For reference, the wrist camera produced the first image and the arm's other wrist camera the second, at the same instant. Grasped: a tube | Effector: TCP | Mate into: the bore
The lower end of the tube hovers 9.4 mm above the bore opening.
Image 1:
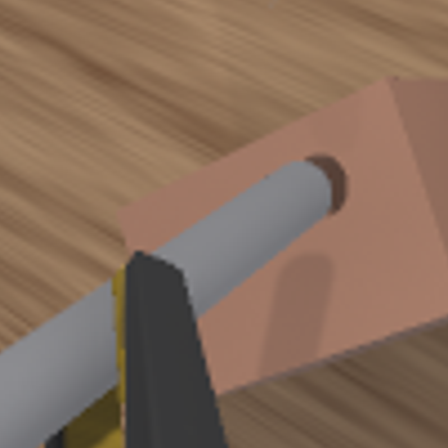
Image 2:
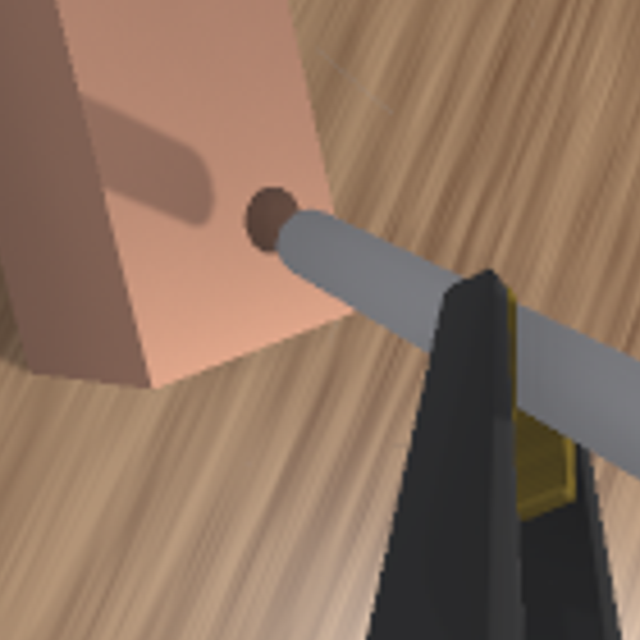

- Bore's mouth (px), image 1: x=320, y=186
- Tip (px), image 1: x=301, y=193
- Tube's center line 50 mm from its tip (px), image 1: x=134, y=315
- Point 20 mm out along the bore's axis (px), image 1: x=236, y=193
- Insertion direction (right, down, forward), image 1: [0.68, -0.13, 0.73]
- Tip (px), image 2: x=309, y=242
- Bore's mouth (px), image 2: x=273, y=220
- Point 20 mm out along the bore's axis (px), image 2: x=362, y=217
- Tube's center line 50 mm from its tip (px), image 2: x=494, y=341
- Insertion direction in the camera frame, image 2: [-0.70, 0.02, 0.71]
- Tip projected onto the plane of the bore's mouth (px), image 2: x=269, y=243
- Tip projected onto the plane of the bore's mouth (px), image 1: x=338, y=189
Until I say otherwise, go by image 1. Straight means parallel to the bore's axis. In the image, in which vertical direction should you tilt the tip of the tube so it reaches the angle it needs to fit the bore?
Down
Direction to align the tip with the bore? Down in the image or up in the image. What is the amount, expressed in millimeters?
Up, 1 mm
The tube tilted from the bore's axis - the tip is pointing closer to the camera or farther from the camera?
Farther
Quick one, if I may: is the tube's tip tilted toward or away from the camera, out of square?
Away
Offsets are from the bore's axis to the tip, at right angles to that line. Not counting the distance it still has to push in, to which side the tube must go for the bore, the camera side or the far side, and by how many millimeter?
To the far side, 3 mm.
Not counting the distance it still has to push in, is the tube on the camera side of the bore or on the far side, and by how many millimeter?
On the camera side, 3 mm.
